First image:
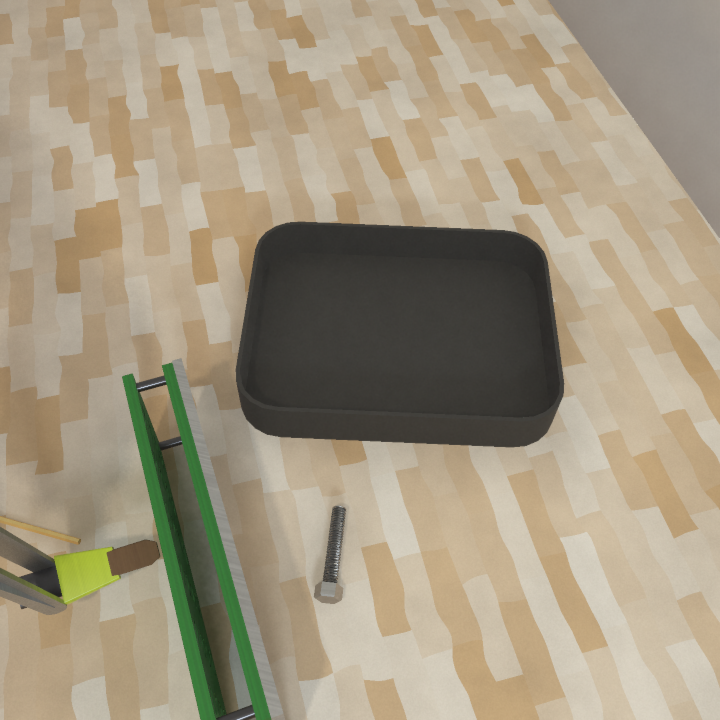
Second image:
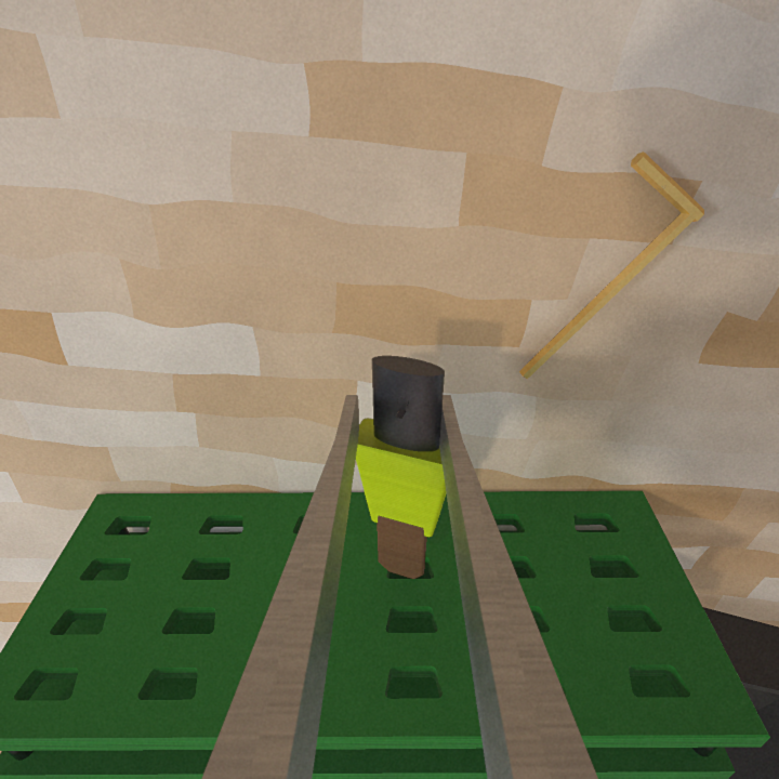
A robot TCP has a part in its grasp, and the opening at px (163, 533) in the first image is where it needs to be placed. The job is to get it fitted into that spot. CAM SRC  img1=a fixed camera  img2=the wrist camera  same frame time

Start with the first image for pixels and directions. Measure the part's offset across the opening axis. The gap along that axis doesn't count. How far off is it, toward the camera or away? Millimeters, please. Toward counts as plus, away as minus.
-10 mm
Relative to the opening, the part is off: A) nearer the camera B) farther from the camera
B
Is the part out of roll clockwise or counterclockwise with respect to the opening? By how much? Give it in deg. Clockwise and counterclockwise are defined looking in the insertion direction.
19° clockwise
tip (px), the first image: [158, 549]
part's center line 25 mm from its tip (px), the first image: [106, 565]
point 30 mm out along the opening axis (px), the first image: [99, 553]
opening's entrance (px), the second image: [411, 619]
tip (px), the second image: [403, 568]
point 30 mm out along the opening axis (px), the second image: [413, 546]
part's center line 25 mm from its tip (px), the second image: [404, 506]
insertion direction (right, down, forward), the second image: [0.01, 0.81, 0.59]
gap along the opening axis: 5 mm
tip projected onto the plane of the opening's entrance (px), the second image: [403, 579]
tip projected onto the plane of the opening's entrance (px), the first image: [168, 546]
